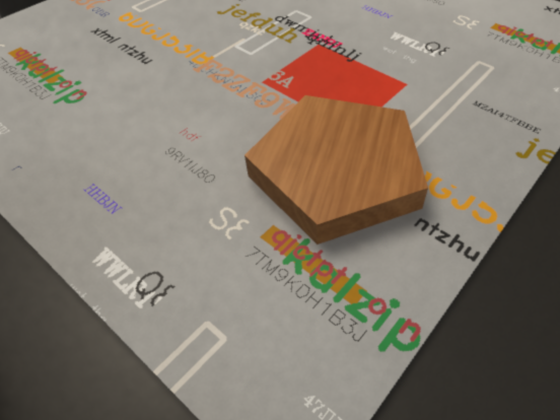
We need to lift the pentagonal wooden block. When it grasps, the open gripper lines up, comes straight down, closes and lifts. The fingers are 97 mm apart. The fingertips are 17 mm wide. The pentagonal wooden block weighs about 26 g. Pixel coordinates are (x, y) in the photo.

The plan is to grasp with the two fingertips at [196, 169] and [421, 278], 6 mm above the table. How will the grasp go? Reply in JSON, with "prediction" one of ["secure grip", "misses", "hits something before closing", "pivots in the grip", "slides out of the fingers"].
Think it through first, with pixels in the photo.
Way in: clear.
The fingers overlap it by 6 mm from their tips.
They meet a corner or a slope.
That's too steep for friction to hold.
Answer: {"prediction": "slides out of the fingers"}
